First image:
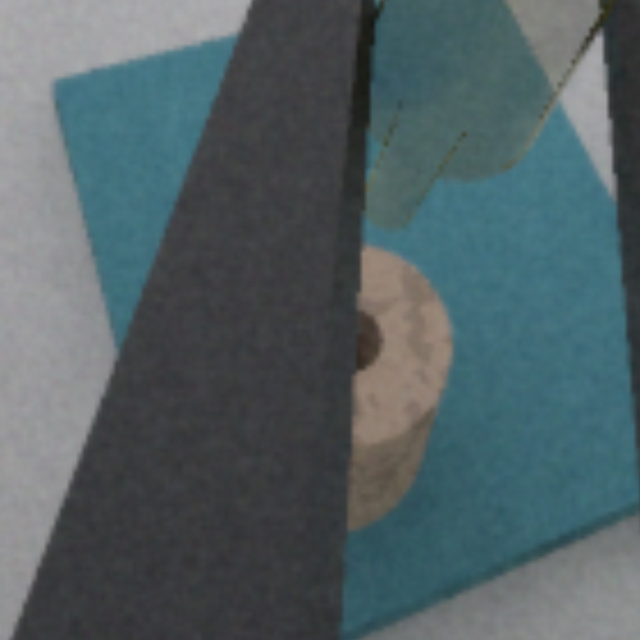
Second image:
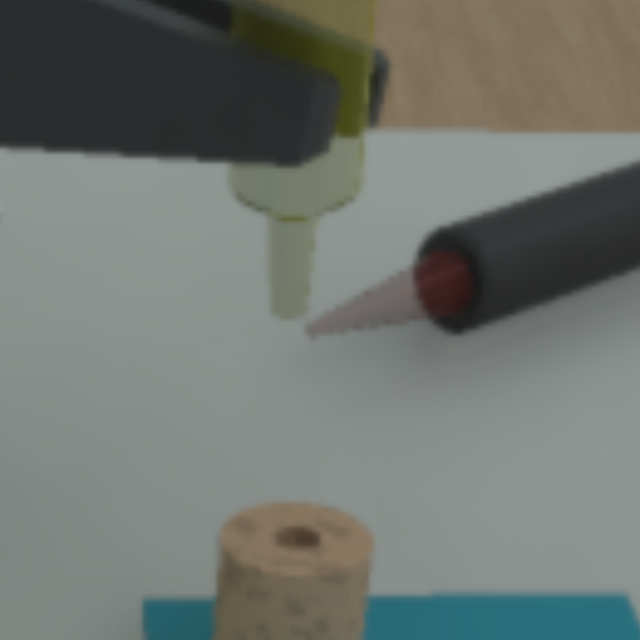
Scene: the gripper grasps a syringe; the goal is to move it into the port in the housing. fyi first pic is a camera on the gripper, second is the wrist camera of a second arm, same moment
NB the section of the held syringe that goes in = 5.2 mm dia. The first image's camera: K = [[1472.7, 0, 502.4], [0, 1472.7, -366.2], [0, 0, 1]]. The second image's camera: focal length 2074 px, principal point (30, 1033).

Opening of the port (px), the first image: (350, 339)
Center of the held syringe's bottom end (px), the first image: (387, 205)
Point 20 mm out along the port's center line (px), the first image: (378, 214)
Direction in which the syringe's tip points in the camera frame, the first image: [-0.33, 0.76, 0.56]
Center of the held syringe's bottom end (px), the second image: (288, 309)
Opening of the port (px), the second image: (296, 538)
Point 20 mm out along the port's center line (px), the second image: (312, 376)
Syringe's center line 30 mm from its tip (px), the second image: (302, 34)
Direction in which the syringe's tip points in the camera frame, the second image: [0.05, 0.64, 0.77]
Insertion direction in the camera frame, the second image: [0.00, 0.75, 0.67]
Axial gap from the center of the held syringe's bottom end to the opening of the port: 27.0 mm
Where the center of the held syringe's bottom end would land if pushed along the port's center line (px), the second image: (268, 532)
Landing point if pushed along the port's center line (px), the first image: (347, 379)
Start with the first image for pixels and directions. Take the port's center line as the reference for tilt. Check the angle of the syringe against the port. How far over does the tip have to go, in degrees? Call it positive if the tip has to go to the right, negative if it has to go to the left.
+9°
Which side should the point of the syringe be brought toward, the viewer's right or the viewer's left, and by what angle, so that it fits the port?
The viewer's right, 9°
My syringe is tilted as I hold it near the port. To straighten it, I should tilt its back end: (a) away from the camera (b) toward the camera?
b
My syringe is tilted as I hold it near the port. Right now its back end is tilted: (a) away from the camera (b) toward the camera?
a
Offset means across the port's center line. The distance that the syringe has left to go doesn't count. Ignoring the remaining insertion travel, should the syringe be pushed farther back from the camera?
Yes.
